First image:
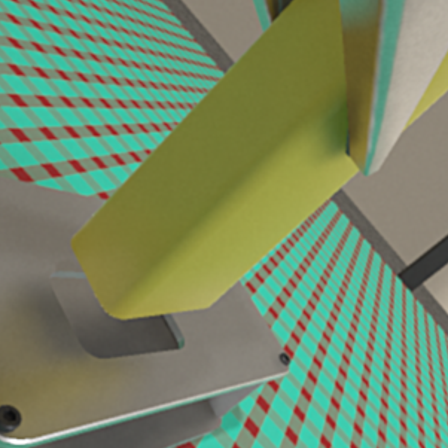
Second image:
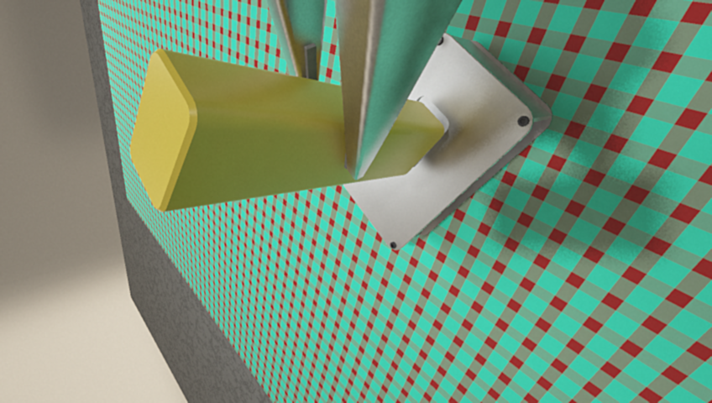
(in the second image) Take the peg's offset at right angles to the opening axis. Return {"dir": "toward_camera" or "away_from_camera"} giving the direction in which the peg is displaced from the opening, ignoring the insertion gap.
{"dir": "toward_camera"}
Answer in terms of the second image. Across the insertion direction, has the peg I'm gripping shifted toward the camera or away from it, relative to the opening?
It has shifted toward the camera.
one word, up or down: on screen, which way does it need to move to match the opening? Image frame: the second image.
up
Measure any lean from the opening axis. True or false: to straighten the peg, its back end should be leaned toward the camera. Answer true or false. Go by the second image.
false
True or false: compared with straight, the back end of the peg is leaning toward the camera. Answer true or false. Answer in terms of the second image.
true
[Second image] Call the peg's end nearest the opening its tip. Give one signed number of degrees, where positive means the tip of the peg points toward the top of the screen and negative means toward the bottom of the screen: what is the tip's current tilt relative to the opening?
-5
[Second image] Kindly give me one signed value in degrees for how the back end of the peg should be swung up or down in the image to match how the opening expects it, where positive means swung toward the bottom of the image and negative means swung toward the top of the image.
+5°
